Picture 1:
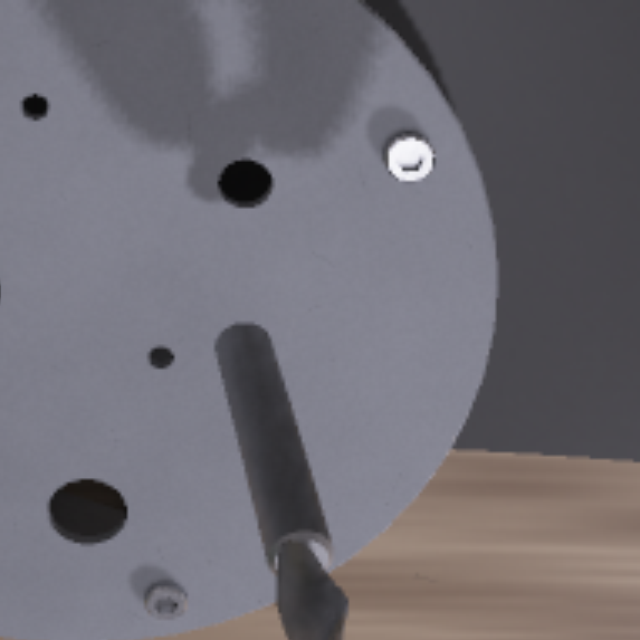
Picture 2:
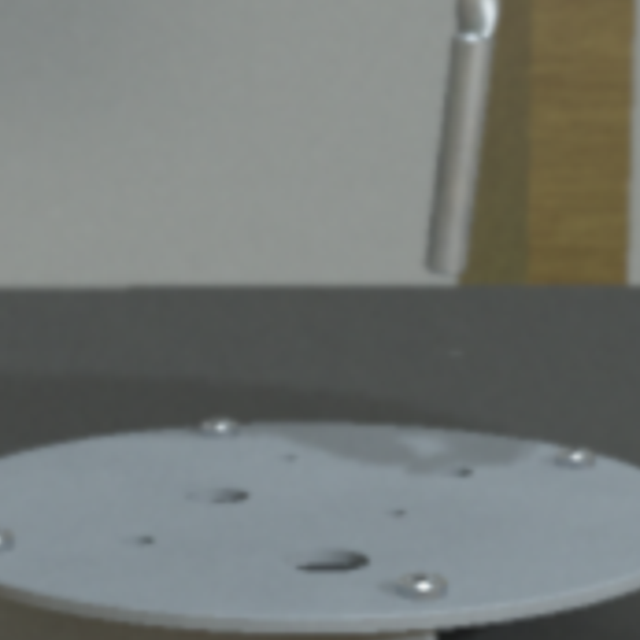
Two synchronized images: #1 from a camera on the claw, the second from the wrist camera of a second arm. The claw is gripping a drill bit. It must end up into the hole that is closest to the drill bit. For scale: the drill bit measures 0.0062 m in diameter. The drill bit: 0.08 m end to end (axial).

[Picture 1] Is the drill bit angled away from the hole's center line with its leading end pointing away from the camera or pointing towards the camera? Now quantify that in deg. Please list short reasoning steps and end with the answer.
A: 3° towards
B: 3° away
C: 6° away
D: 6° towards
Leading end at x=242, y=343
30 mm back along its center line: x=290, y=519
If it were straight, that would be at x=260, y=495
The difference has a component of 28.5 px away from the camera
At about 8.87 px/mm, that's 28.5 / 8.87 = 3.2 mm
Its rear end leans asin(3.2 / 30) = 6° that way, so its leading end points towards the camera
So: D
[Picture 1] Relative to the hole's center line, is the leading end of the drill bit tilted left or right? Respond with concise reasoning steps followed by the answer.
Leading end at x=242, y=343
30 mm back along its center line: x=290, y=519
If it were straight, that would be at x=260, y=495
The difference has a component of 27.4 px right
At about 10.86 px/mm, that's 27.4 / 10.86 = 2.5 mm
Its rear end leans asin(2.5 / 30) = 5° that way, so its leading end points left
So: Left
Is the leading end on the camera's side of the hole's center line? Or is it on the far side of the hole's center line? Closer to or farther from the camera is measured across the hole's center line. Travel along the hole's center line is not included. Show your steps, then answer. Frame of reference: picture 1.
Picture 1: leading end at x=242, y=343, hole at x=245, y=184
Picture 2: leading end at x=443, y=271, hole at x=451, y=472
Let g be the gap along the axis, d the offset away from picture 1's camera, and s the offset to the right in picture 1
s ≈ -3.1 mm
In picture 1 it looks 17.2 mm out along the axis: 0.37 g + 0.93 d + 0.02 s = 17.2
In picture 2 it looks 30.1 mm out along the axis: 0.97 g - 0.22 d + 0.06 s = 30.1
Solving: g = 32.5 mm, d = 5.6 mm
So: Far side
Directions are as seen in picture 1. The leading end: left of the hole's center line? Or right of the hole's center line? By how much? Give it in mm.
Left, 3.1 mm
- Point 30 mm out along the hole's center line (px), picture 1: x=262, y=283
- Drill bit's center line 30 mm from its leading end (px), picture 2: x=468, y=74
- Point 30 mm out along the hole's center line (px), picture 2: x=453, y=281
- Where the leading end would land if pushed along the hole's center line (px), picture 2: x=441, y=481
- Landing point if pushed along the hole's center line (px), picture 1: x=227, y=227
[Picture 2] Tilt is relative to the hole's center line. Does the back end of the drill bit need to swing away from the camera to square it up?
Yes
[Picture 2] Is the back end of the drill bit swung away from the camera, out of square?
No
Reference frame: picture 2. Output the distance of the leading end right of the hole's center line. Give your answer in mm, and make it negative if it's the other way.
-1.6
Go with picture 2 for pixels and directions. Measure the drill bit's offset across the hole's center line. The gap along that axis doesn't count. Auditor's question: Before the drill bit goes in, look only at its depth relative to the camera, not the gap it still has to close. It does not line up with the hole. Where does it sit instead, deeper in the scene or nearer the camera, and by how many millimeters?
Nearer the camera, 6.4 mm
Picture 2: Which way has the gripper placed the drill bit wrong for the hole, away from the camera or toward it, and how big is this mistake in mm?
Toward the camera, 6.4 mm.
